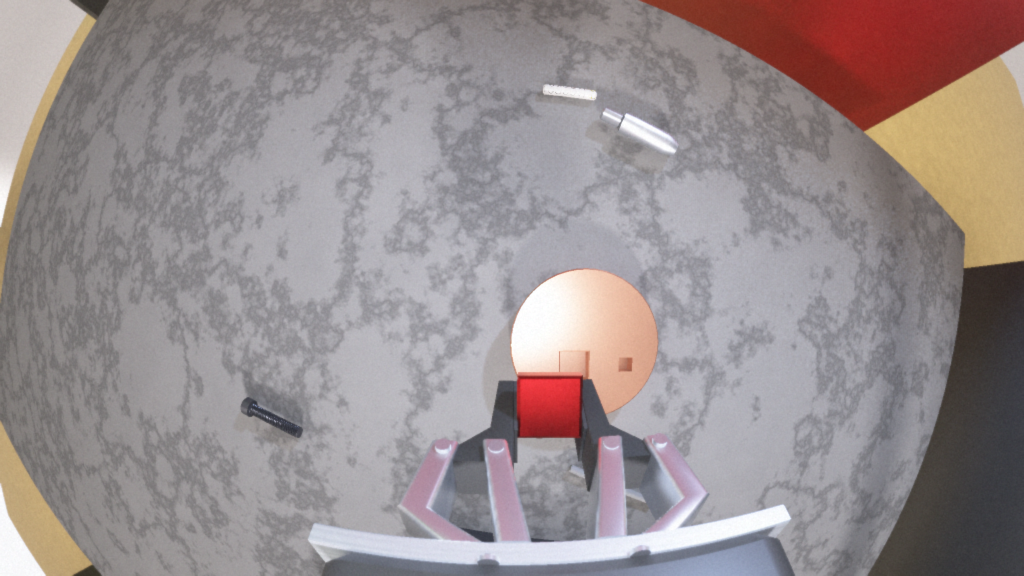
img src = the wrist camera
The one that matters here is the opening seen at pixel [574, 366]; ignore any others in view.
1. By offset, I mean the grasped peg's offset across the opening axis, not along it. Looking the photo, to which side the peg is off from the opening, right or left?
Left
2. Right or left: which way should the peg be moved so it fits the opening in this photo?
right
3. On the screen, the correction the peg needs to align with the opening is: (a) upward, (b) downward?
(a) upward
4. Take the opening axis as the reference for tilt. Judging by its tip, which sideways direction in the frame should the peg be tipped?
Left
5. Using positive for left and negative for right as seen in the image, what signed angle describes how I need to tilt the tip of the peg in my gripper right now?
3°
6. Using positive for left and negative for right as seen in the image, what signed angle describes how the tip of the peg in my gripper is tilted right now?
-3°
